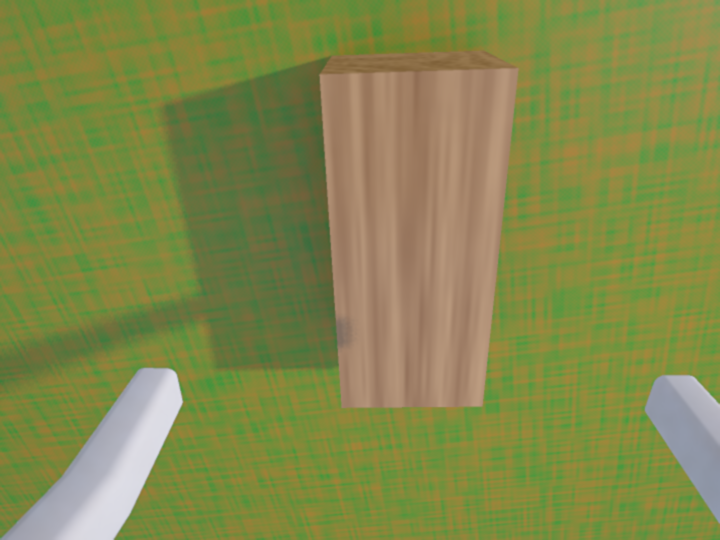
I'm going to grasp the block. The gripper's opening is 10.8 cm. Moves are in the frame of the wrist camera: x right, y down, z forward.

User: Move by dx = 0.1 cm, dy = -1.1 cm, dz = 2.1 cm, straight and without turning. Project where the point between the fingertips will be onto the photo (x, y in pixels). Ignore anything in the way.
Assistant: (406, 332)

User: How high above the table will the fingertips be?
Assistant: 8.6 cm

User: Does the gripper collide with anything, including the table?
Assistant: No.
